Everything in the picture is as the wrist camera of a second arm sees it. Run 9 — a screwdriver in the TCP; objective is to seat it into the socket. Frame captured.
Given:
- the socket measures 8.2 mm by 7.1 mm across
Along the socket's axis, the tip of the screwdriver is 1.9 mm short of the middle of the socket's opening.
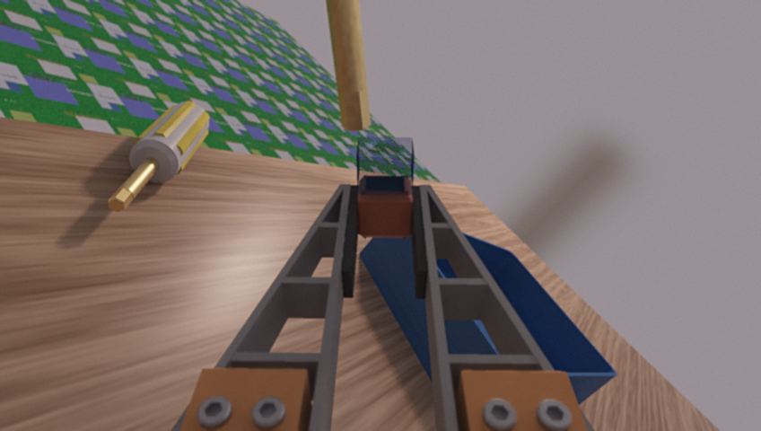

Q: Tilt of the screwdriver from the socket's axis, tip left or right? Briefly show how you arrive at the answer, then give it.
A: Tip at (356,127)
20 mm back along its center line: (347,46)
If it were straight, that would be at (354,46)
The difference has a component of 7.1 px left
At about 4.23 px/mm, that's 7.1 / 4.23 = 1.7 mm
Its rear end leans asin(1.7 / 20) = 5° that way, so its tip points right
Final answer: Right
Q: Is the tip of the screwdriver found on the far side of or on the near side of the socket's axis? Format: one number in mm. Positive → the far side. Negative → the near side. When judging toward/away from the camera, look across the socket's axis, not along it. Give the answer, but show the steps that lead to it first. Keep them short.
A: Tip at (356,127), socket at (385,146)
Gap along the axis ≈ 1.9 mm
Pushed straight in, it lands at (356,134)
Its miss has a component of 12.6 px to the far side
Scale that way ≈ 1.52 px/mm
Offset = 12.6 / 1.52 = 8.3 mm
Final answer: 8.3
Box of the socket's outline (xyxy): [369, 141, 401, 152]
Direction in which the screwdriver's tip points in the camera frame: [0.08, 0.87, 0.48]
